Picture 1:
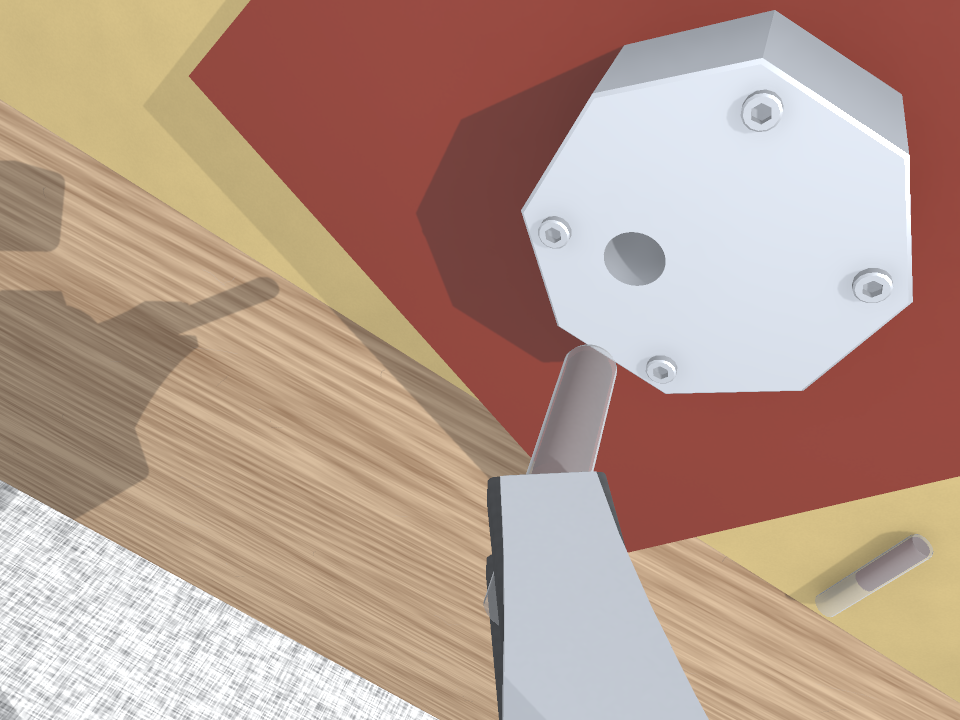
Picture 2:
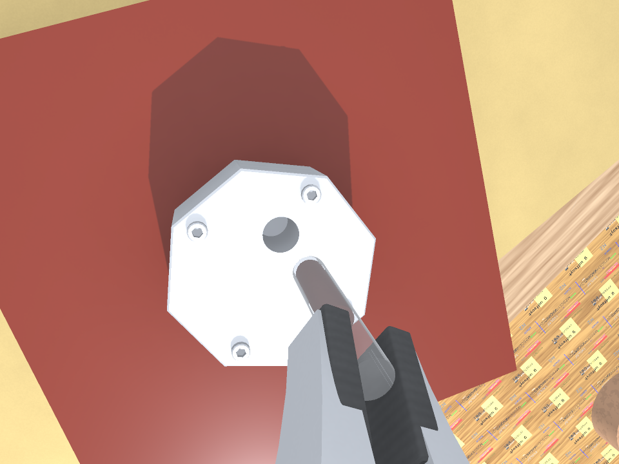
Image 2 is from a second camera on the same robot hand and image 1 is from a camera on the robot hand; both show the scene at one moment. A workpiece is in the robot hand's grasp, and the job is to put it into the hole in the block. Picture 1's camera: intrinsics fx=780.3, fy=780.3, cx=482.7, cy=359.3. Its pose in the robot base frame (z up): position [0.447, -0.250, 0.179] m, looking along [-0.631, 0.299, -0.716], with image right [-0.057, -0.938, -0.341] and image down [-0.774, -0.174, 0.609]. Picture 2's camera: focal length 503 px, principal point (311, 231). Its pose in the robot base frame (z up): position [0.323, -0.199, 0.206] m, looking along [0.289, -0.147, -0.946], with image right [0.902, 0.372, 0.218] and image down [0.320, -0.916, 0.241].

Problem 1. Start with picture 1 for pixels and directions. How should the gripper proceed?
Swing the workpiece's rear end 3° to the left and 4° away from the viewer, pivoting on its tip. Shift the workpiece 1.6 mm away from the viewer. Then push it straight in.
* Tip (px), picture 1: (591, 364)
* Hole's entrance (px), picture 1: (634, 259)
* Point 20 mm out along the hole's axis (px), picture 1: (611, 316)
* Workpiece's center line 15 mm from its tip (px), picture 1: (574, 422)
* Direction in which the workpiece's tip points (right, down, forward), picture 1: [0.27, -0.58, 0.77]
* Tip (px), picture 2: (308, 270)
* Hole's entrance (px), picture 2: (281, 234)
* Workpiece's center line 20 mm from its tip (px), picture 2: (328, 304)
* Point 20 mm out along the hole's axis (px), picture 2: (291, 251)
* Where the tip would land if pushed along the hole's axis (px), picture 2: (285, 236)
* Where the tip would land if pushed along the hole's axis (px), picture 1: (635, 252)
